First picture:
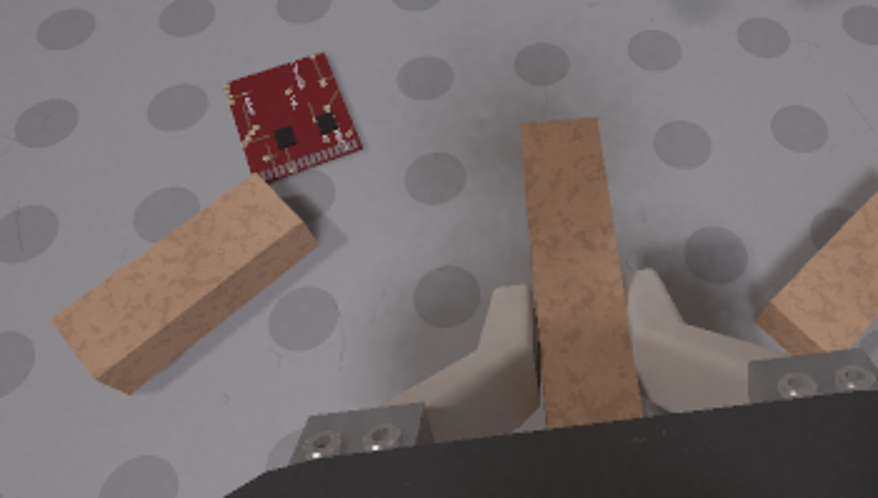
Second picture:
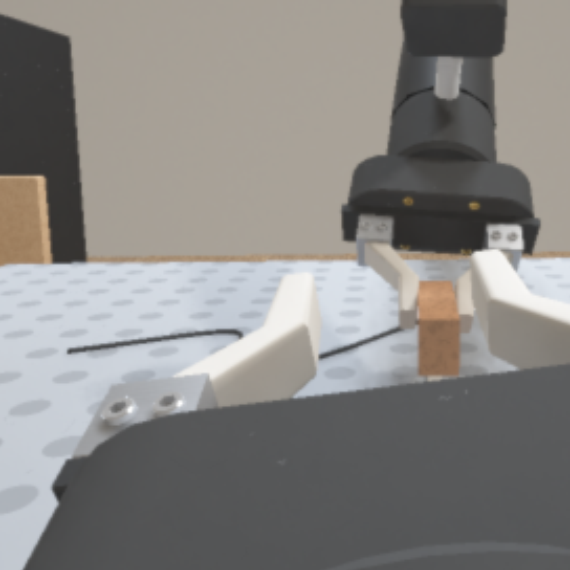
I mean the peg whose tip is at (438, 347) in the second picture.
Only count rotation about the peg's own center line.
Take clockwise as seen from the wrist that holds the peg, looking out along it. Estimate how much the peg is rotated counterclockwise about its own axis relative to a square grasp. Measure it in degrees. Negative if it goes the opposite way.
-4
